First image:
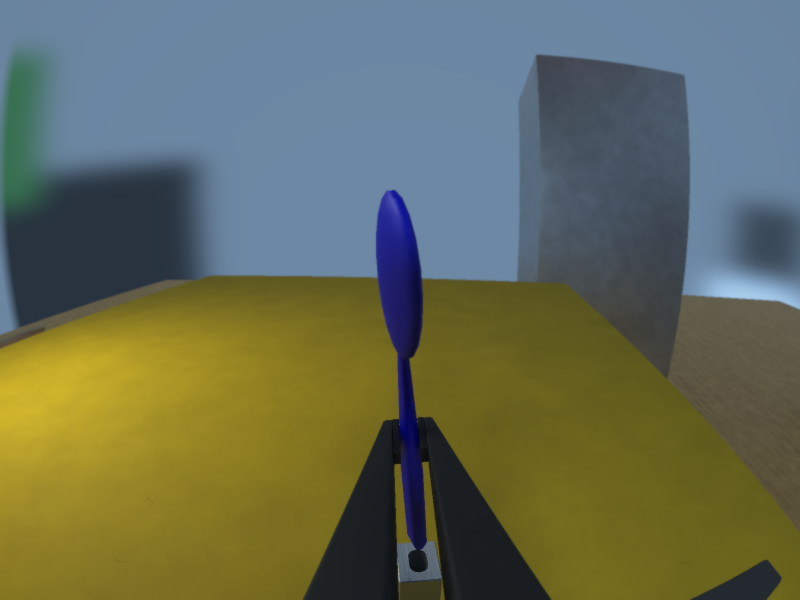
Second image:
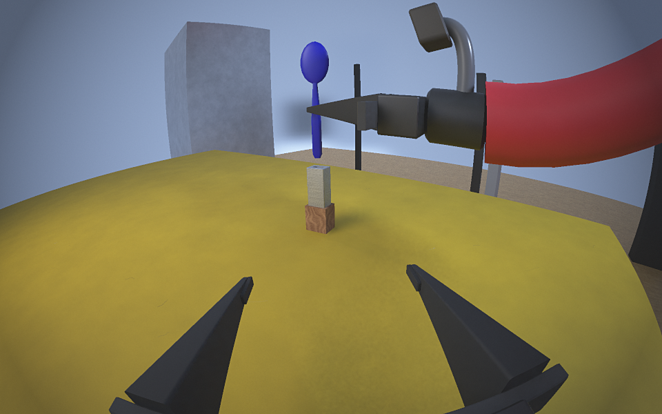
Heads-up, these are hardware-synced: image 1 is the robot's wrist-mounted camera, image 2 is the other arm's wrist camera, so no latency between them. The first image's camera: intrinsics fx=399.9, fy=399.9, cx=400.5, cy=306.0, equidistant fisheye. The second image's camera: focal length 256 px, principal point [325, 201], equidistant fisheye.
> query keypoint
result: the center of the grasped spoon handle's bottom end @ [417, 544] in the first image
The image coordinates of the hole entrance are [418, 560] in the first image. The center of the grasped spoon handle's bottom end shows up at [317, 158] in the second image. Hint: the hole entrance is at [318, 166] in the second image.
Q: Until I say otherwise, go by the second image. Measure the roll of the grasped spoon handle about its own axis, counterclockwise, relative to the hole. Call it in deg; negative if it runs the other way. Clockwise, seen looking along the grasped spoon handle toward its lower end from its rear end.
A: 16
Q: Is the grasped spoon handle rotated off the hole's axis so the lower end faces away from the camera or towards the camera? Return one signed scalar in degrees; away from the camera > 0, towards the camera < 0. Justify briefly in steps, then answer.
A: If it were straight, the grasped spoon handle would be seen about 81° from end-on
It's seen about 76° from end-on
Its rear end leans 81 - 76 = 5° towards the camera, so its lower end points away from the camera
Final answer: 5
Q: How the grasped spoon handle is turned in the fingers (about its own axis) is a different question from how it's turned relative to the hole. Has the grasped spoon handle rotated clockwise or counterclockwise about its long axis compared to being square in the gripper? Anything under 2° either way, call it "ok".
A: counterclockwise
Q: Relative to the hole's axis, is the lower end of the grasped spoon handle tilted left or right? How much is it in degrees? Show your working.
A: Lower end at [317, 158]
50 mm back along its center line: [315, 107]
If it were straight, that would be at [315, 107]
The difference has a component of 0.0 px left
At about 1.04 px/mm, that's 0.0 / 1.04 = 0.0 mm
Its rear end leans asin(0.0 / 50) = 0° that way
Final answer: 0°
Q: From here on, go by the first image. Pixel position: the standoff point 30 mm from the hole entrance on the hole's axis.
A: [419, 503]
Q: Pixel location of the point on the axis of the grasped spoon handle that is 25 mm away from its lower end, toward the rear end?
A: [413, 495]
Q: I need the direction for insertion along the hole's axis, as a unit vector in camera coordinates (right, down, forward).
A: [0.01, 0.97, 0.24]
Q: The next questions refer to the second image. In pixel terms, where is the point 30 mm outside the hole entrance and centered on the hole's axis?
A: [317, 137]
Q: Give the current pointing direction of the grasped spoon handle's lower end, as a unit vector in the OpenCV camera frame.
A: [0.03, 0.92, 0.40]
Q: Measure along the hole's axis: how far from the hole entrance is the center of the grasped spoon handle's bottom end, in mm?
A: 9.2 mm
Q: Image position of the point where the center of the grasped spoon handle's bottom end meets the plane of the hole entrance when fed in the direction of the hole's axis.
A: [317, 166]
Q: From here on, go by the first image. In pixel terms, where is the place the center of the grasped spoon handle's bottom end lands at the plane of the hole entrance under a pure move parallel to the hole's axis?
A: [417, 559]
